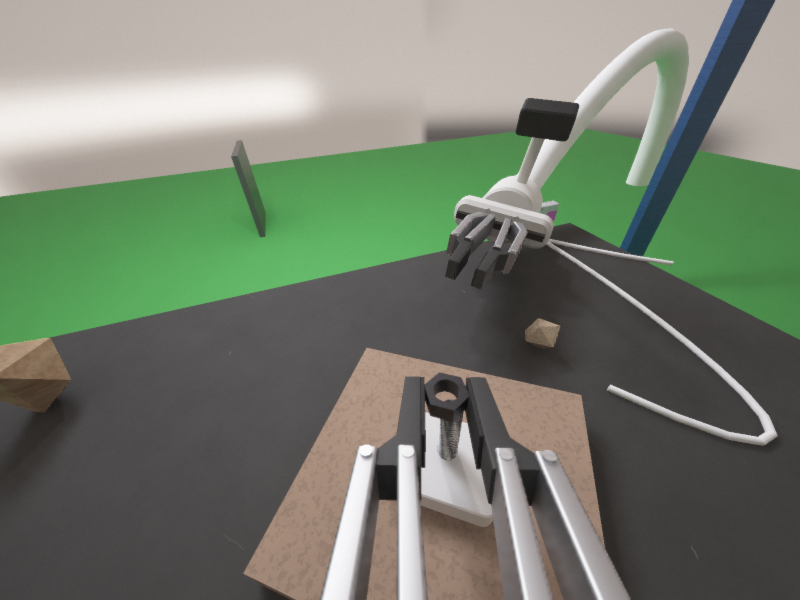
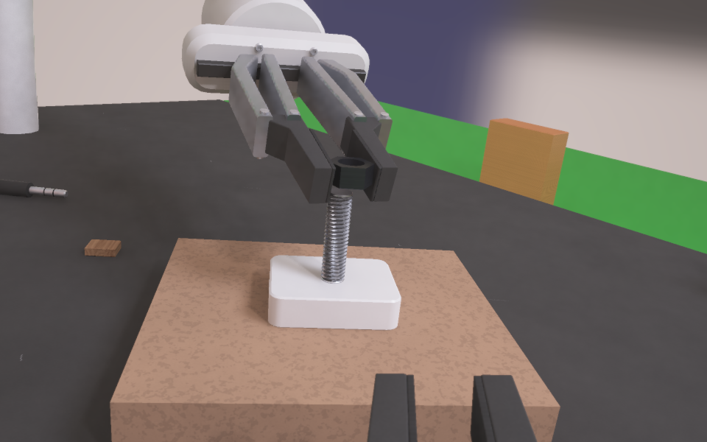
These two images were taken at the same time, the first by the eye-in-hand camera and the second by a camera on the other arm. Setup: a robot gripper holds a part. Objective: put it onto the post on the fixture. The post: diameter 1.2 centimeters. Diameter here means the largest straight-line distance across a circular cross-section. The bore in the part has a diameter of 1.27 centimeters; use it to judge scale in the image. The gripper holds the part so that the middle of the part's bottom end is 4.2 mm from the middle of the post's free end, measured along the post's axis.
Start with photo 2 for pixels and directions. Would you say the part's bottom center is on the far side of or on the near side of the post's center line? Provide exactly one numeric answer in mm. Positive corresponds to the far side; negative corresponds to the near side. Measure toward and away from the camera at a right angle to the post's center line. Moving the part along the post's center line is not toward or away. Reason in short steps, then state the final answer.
Photo 2: bottom at (349, 183), post at (340, 191)
Photo 1: bottom at (445, 402), post at (451, 408)
Let g be the gap along the axis, d the offset away from photo 2's camera, and s the offset to the right in photo 2
s ≈ 3.6 mm
In photo 2 it looks 4.2 mm out along the axis: 0.96 g + 0.29 d = 4.2
In photo 1 it looks 2.5 mm out along the axis: 0.54 g - 0.82 d + 0.18 s = 2.5
Solving: g = 4.2 mm, d = 0.5 mm
=> 0.5
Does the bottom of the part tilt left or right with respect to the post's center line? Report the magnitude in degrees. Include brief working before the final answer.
Bottom at (349, 183)
10 mm back along its center line: (351, 162)
If it were straight, that would be at (351, 162)
The difference has a component of 0.0 px right
At about 2.17 px/mm, that's 0.0 / 2.17 = 0.0 mm
Its rear end leans asin(0.0 / 10) = 0° that way
=> 0°
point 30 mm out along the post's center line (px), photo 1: (456, 371)
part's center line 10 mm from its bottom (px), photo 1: (446, 390)
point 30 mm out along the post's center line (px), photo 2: (346, 128)
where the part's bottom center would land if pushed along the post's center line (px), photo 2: (348, 192)
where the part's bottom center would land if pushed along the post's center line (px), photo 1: (444, 407)
